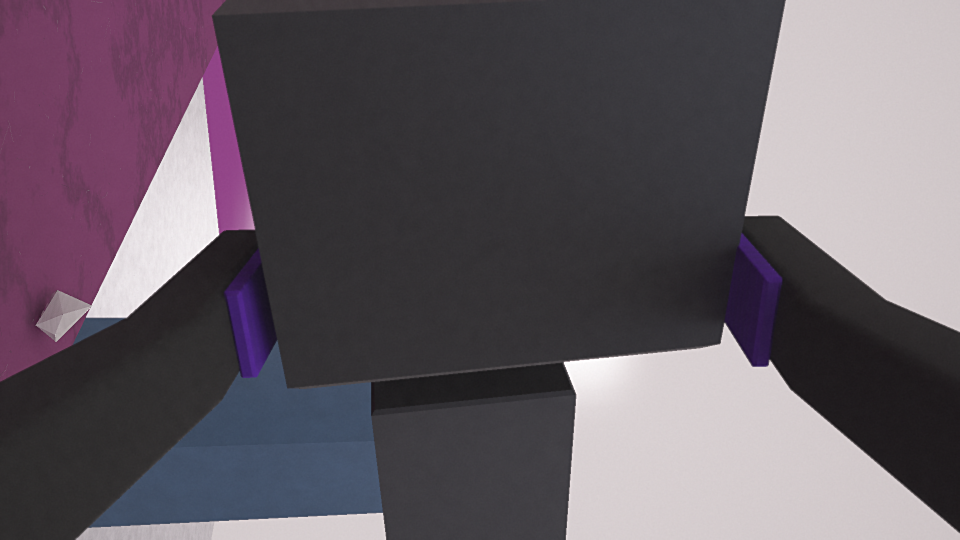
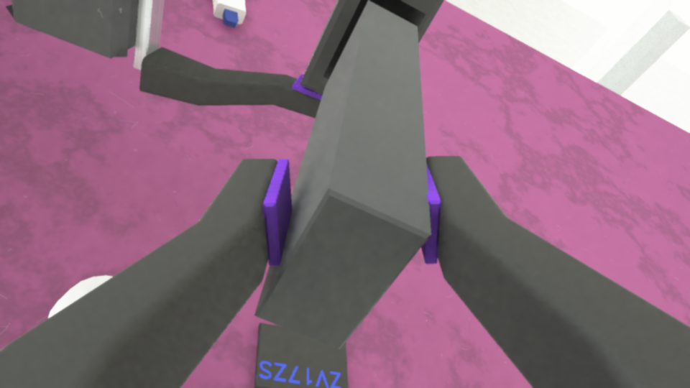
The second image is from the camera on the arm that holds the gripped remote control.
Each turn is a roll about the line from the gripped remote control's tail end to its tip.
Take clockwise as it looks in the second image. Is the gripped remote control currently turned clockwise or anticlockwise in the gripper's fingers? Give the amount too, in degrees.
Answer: Clockwise, 27 degrees
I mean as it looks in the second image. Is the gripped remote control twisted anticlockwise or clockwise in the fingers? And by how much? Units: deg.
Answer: Clockwise, 27 degrees
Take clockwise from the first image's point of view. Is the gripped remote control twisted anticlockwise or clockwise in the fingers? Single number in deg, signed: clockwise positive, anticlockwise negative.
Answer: -27
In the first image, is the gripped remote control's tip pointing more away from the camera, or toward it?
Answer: Toward
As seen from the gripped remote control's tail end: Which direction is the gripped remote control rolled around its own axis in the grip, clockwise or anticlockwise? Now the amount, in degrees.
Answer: Clockwise, 27 degrees
